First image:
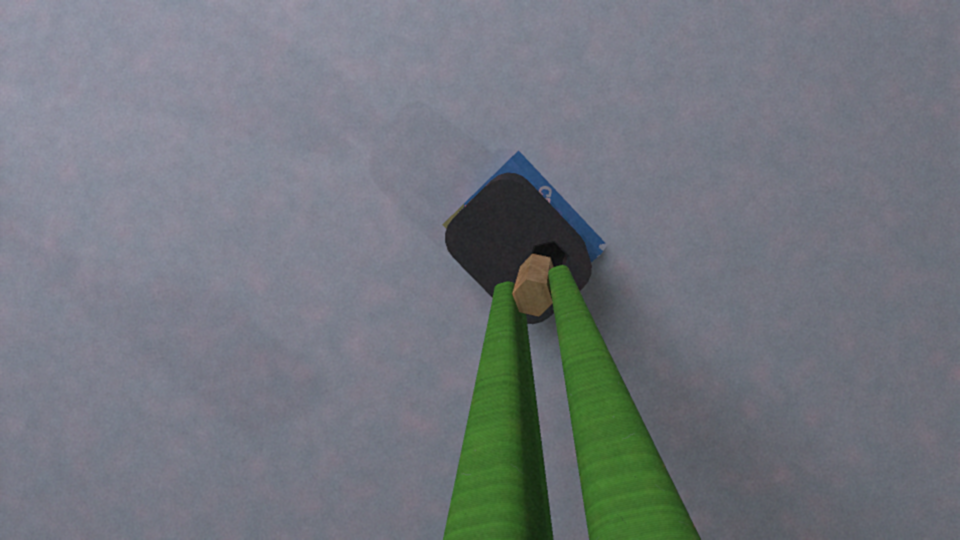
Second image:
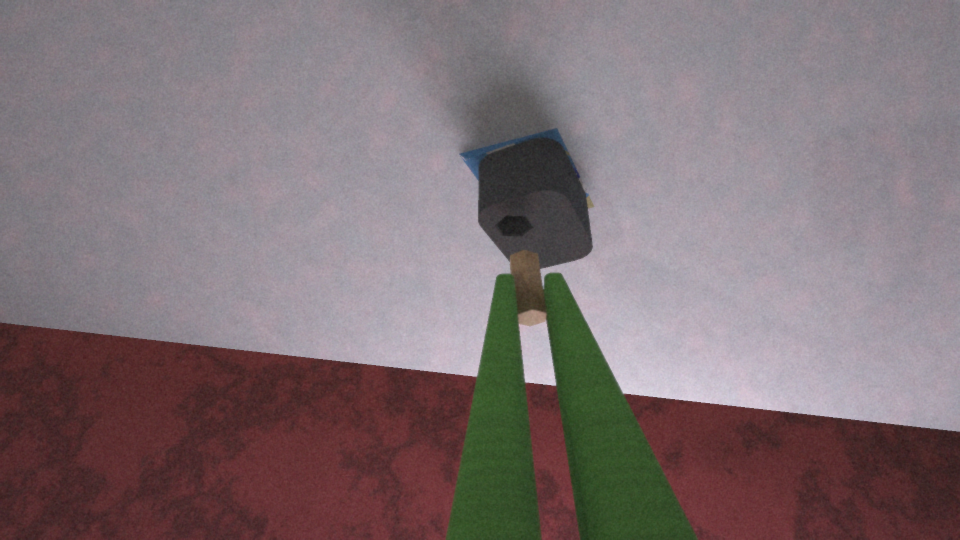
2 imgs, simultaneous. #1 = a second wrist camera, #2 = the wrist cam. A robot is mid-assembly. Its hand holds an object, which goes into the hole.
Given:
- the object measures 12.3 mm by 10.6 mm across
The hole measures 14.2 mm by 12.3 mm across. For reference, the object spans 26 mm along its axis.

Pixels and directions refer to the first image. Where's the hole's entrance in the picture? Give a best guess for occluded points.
x=548, y=260
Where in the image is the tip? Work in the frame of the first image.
x=537, y=270
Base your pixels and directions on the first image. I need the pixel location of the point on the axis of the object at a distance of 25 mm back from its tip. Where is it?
x=532, y=296
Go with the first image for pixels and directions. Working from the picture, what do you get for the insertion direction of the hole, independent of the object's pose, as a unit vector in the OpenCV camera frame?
[0.11, -0.25, 0.96]
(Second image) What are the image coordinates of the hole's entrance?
x=513, y=226
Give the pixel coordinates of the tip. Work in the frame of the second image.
x=523, y=259
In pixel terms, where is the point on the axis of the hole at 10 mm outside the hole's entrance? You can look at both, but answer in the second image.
x=514, y=247
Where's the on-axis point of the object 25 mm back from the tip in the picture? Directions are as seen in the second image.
x=530, y=315
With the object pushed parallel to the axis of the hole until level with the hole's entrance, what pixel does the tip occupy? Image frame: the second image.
x=522, y=228
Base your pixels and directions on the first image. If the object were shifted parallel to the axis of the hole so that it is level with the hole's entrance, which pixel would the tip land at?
x=538, y=260
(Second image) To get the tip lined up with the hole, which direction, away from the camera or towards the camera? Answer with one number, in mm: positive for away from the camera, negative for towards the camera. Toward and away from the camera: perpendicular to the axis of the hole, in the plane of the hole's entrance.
-2
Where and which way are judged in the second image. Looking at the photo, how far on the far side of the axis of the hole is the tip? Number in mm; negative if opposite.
2
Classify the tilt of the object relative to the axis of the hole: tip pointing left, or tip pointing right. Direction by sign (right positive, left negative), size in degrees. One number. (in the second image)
-4
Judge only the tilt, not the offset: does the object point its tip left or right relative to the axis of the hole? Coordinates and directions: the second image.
Left
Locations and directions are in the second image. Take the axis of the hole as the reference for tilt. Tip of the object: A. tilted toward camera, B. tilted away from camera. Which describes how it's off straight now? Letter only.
B
